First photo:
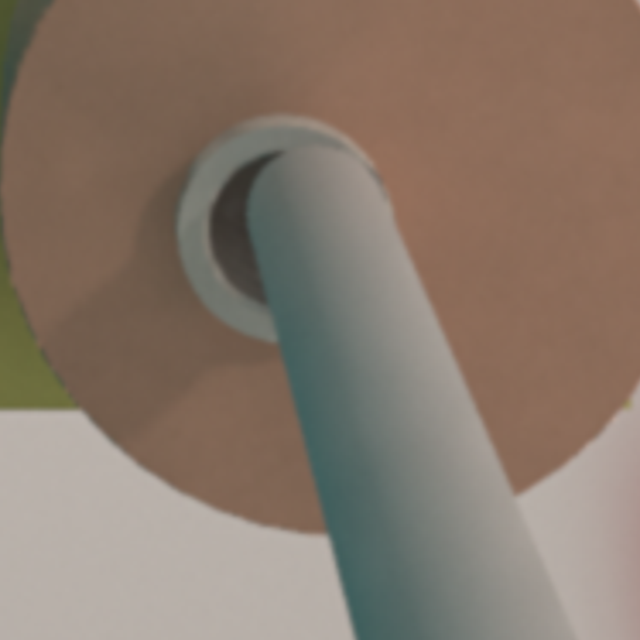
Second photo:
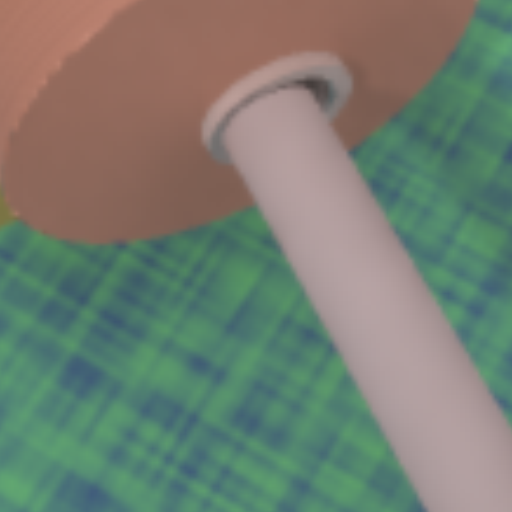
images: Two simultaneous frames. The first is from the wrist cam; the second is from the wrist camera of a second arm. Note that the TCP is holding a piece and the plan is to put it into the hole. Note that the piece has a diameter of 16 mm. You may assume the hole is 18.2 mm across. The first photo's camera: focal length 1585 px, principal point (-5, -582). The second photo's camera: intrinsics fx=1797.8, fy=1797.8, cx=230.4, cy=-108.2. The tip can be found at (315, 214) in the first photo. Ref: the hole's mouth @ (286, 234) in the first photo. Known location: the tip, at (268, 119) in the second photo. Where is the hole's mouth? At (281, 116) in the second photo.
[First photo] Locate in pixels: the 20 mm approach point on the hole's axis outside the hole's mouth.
(315, 330)

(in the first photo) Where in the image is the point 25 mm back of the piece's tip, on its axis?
(358, 338)

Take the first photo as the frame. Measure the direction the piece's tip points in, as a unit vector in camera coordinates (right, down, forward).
[0.03, 0.00, 1.00]

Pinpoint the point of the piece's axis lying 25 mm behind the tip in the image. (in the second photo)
(343, 250)

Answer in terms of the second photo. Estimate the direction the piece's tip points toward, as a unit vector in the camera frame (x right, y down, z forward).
[-0.44, -0.72, 0.53]

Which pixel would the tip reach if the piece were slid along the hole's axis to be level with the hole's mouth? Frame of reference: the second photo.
(265, 113)

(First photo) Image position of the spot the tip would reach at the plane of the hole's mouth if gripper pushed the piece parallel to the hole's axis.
(314, 209)

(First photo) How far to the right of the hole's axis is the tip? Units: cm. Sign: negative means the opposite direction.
0.40

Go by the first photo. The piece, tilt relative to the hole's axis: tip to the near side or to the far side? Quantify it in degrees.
near side, 1 degree

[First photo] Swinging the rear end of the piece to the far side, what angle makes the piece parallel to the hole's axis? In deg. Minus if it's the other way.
-1

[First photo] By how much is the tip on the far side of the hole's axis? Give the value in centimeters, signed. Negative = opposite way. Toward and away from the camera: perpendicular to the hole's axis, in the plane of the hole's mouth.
-0.18

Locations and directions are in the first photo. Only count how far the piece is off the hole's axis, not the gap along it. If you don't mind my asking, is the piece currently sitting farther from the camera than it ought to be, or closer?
closer
